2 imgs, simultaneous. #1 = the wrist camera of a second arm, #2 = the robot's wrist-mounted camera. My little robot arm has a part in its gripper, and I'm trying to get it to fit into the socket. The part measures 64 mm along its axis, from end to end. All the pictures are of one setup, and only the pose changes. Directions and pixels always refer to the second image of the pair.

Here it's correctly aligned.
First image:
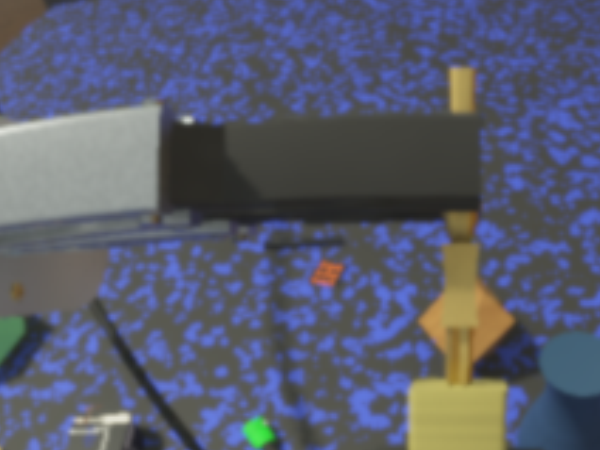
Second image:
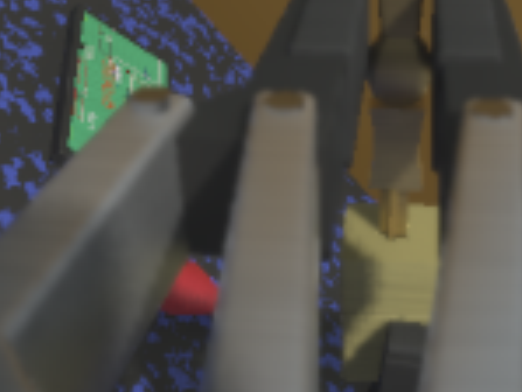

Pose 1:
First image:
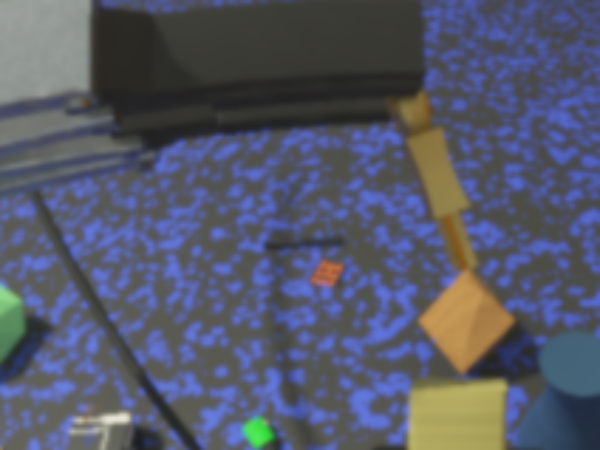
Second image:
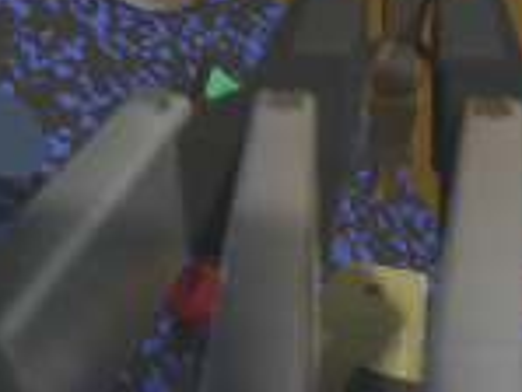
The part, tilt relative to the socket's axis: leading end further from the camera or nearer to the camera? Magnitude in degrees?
further, 21°

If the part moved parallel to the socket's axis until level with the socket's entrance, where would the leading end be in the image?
(378, 286)

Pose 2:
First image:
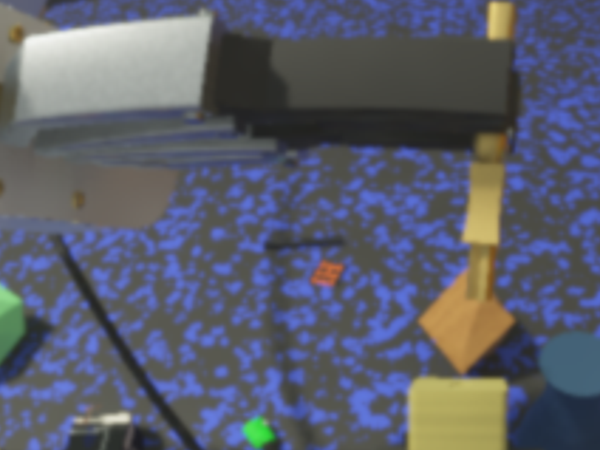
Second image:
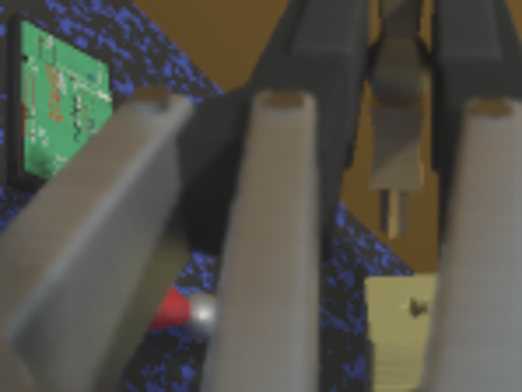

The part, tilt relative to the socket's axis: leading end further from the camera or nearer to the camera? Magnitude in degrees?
nearer, 4°

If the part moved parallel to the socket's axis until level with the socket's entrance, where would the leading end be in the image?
(391, 295)
